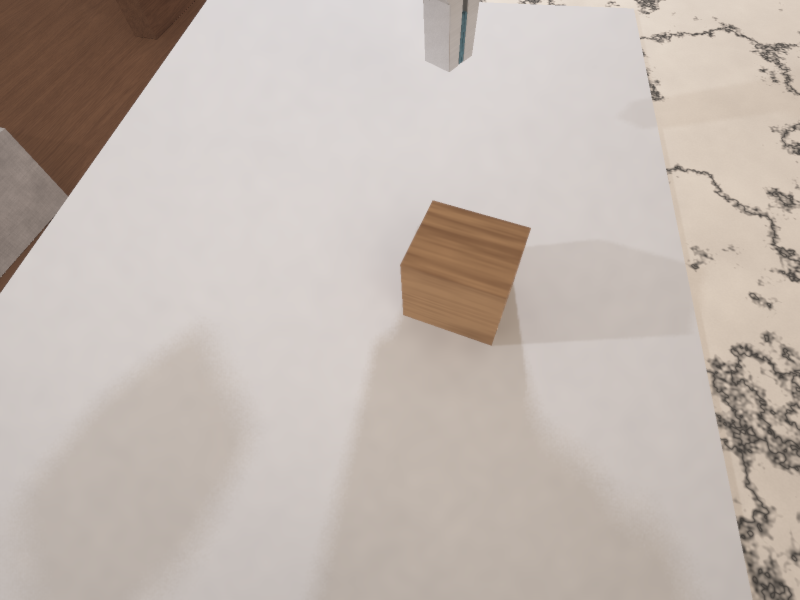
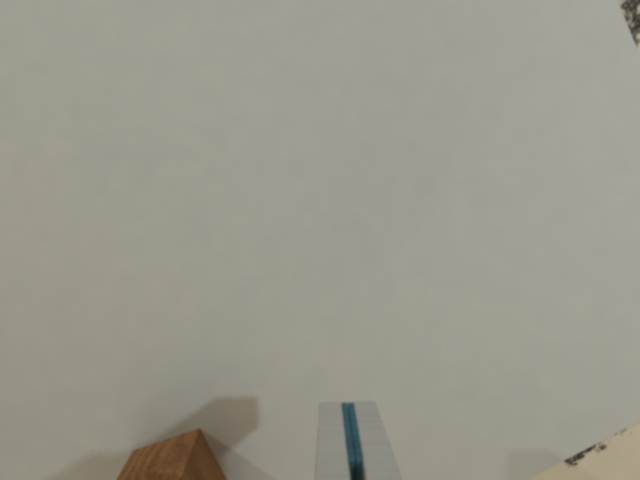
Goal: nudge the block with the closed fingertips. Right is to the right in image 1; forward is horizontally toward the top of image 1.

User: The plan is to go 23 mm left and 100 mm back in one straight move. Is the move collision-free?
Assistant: Yes.
